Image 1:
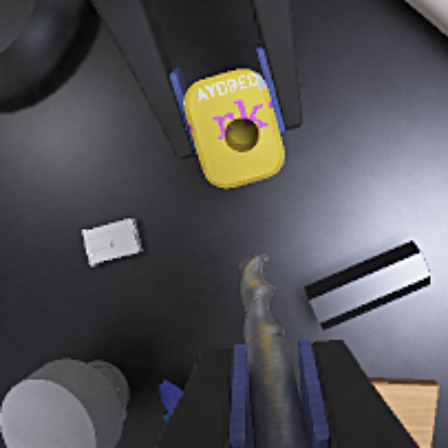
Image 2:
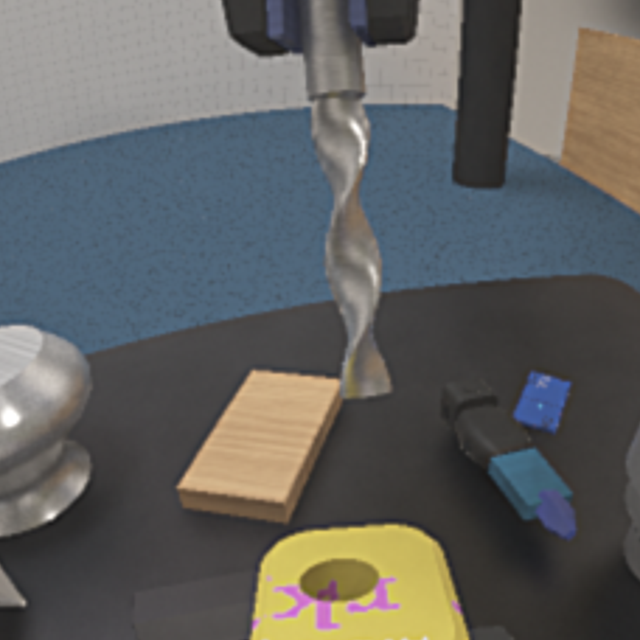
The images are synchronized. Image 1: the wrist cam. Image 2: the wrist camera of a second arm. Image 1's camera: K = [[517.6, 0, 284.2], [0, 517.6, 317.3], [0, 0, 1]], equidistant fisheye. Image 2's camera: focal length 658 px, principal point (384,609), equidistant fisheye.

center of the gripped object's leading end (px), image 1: (253,261)
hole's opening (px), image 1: (242,134)
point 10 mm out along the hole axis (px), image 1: (241,138)
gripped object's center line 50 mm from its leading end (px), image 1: (270,372)
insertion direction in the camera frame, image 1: [-0.06, -0.43, 0.90]
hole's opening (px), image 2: (339,579)
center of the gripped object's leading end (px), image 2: (365,393)
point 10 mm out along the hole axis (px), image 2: (331,498)
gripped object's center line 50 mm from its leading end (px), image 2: (332,52)
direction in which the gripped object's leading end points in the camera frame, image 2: [0.08, 0.84, 0.54]
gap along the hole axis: 11.9 mm
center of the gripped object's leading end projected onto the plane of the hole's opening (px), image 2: (370,468)
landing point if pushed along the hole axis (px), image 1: (253,247)
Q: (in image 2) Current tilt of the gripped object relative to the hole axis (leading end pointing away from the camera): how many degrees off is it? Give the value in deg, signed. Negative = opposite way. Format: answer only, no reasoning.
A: -3
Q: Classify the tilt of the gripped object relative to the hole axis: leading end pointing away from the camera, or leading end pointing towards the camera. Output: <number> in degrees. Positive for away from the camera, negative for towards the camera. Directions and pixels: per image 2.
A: -3
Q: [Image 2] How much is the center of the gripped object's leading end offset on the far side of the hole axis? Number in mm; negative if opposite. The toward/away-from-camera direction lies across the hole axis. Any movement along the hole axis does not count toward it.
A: 30.5
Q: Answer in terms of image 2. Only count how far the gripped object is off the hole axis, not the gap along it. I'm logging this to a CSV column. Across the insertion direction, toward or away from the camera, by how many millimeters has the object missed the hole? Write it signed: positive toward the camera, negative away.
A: -30.5
